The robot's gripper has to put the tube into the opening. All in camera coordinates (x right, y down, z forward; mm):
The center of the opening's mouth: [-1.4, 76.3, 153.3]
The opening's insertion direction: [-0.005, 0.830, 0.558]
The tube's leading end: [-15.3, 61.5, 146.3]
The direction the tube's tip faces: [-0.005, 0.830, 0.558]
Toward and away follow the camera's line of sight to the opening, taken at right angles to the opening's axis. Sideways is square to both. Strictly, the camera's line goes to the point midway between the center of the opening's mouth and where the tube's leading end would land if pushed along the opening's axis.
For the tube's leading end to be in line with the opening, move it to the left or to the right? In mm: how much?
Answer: Right, 14 mm
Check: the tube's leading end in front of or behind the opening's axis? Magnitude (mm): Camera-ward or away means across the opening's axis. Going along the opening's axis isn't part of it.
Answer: Behind, 4 mm
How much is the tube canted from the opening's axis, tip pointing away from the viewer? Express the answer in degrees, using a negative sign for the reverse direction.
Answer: 0
